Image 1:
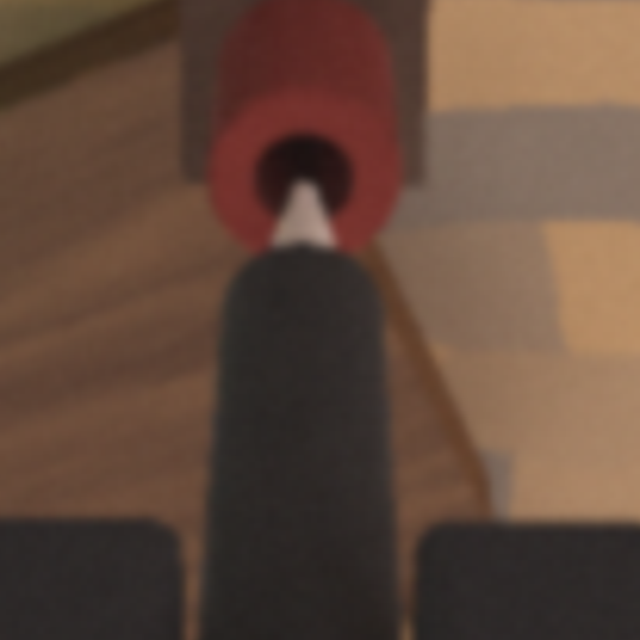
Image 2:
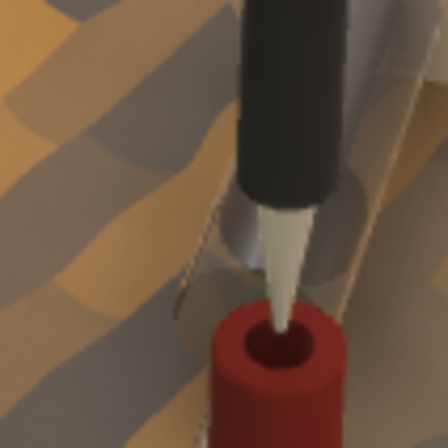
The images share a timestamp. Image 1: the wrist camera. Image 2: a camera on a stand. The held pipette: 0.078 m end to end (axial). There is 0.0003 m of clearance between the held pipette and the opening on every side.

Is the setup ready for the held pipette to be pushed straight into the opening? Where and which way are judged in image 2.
Yes. It's lined up and straight, so push it straight in.

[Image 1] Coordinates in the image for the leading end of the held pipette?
(304, 191)

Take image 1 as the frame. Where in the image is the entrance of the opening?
(303, 179)

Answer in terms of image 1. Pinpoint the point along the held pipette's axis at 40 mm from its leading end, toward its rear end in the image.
(300, 551)

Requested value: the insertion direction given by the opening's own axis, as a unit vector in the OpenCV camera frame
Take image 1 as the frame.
[0.02, -0.38, 0.93]

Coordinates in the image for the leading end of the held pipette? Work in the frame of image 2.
(280, 327)

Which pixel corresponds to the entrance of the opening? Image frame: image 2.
(279, 343)

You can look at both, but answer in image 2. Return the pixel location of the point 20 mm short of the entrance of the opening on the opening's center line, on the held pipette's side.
(288, 159)

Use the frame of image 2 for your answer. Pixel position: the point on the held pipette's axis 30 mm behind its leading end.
(293, 45)

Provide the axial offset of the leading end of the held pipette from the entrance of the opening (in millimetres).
2 mm

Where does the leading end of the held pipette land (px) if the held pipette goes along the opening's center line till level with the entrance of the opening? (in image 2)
(279, 343)

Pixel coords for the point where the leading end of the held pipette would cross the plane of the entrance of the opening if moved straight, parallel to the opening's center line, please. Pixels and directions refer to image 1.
(304, 179)
